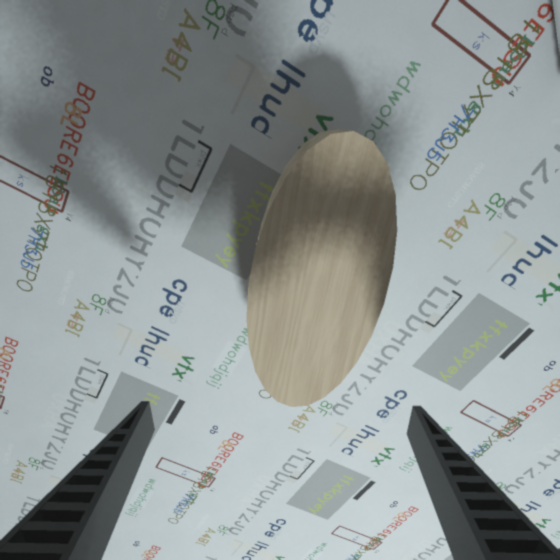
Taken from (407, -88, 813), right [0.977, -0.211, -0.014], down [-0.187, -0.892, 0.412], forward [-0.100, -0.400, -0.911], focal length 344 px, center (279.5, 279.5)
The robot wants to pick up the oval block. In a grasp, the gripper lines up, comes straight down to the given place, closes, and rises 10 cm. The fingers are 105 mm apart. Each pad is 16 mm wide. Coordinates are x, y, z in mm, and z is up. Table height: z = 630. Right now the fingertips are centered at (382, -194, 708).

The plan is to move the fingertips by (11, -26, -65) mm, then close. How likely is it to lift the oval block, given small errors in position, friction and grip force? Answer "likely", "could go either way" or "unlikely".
could go either way
